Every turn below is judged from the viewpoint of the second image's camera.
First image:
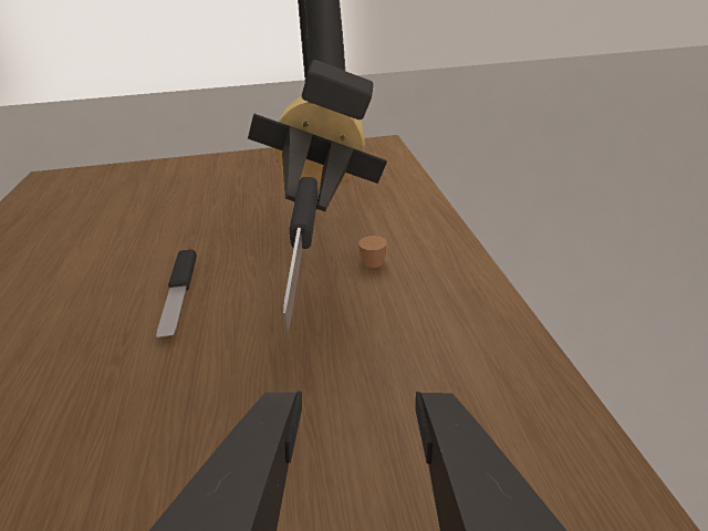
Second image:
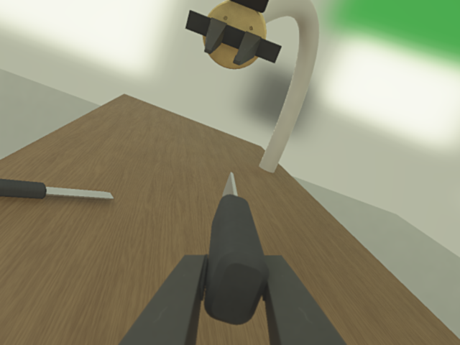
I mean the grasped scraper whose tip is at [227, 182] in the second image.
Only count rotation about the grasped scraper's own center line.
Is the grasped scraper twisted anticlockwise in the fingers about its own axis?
no

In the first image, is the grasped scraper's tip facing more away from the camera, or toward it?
toward

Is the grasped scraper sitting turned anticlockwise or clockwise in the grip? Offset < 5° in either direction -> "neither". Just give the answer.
clockwise

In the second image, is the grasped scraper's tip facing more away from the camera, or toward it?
away
